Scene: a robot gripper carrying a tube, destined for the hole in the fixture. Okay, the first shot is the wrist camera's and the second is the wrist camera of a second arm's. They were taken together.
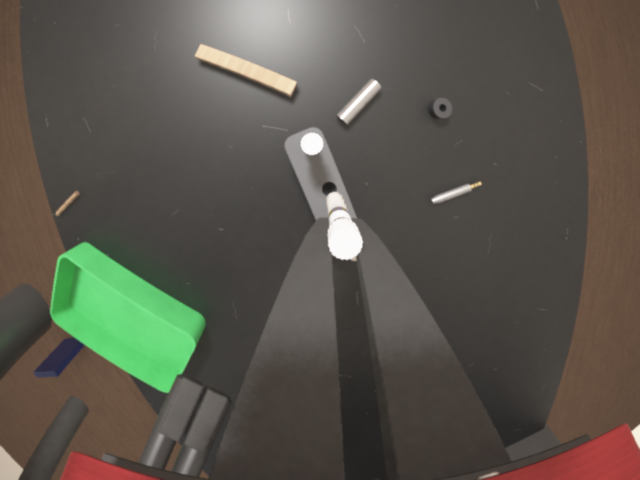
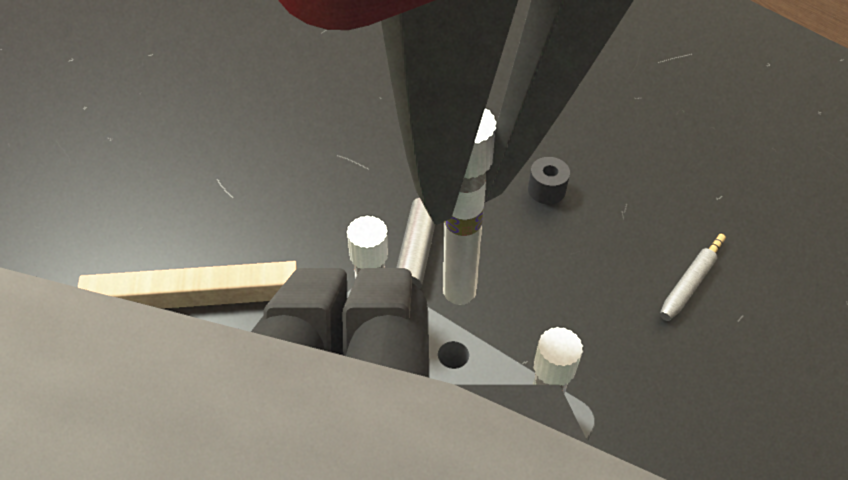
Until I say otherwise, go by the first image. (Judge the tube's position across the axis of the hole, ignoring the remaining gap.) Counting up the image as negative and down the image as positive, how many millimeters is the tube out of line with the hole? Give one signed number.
+0.8 mm
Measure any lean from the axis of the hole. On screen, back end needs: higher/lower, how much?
Higher, 2°
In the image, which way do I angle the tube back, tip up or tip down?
Tip down
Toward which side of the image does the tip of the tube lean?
Right
